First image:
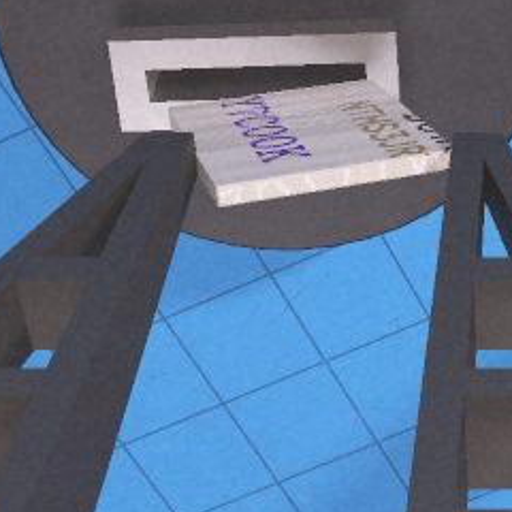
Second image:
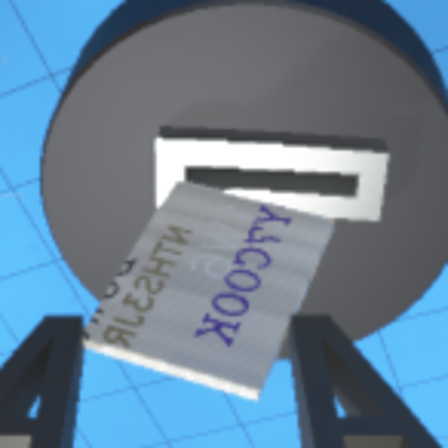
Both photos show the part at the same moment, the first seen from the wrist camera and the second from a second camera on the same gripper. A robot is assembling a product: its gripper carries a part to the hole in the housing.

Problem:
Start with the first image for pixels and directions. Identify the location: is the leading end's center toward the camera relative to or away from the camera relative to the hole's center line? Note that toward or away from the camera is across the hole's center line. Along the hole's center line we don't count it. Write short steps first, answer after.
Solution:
The first image: leading end at (272, 100), hole at (257, 82)
The second image: leading end at (254, 202), hole at (270, 180)
Let g be the gap along the axis, d the offset away from the first image's camera, and s the offset to the right in the first image
s ≈ 2.1 mm
In the first image it looks 1.7 mm out along the axis: 0.43 g + 0.9 d - 0.01 s = 1.7
In the second image it looks 3.3 mm out along the axis: 0.52 g - 0.82 d - 0.24 s = 3.3
Solving: g = 5.9 mm, d = -0.9 mm
=> Toward
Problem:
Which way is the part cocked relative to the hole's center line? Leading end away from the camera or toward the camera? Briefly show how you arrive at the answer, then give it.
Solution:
Leading end at (272, 100)
30 mm back along its center line: (335, 172)
If it were straight, that would be at (248, 231)
The difference has a component of 65.1 px toward the camera
At about 8.79 px/mm, that's 65.1 / 8.79 = 7.4 mm
Its back end leans asin(7.4 / 30) = 14° that way, so its leading end points away from the camera
=> Away
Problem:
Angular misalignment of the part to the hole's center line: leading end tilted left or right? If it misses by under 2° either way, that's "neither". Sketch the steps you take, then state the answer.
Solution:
Leading end at (272, 100)
30 mm back along its center line: (335, 172)
If it were straight, that would be at (248, 231)
The difference has a component of 73.7 px right
At about 10.24 px/mm, that's 73.7 / 10.24 = 7.2 mm
Its back end leans asin(7.2 / 30) = 14° that way, so its leading end points left
=> Left
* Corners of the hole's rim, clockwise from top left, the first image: (144, 70), (365, 62), (367, 94), (149, 102)
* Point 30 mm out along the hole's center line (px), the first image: (231, 204)
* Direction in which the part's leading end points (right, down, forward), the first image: [-0.38, -0.28, 0.88]
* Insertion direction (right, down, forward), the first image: [-0.09, -0.47, 0.88]
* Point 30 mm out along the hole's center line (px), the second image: (265, 307)
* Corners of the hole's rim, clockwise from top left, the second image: (182, 163), (360, 173), (357, 198), (183, 187)
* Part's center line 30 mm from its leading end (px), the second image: (172, 357)
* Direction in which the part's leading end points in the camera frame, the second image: [0.38, -0.74, 0.55]
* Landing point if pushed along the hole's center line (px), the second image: (255, 181)
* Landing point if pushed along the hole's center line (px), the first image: (276, 79)
